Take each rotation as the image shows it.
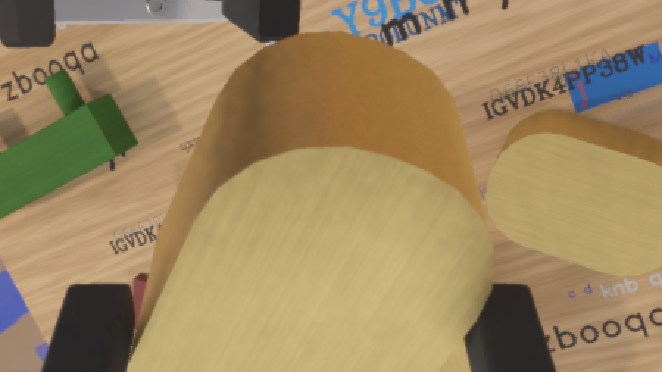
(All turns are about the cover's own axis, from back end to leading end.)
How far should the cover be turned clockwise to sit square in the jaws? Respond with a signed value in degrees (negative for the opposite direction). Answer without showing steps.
-24
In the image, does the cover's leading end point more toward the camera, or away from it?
away
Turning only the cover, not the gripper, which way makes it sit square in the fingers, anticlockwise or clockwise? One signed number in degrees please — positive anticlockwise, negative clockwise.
+24
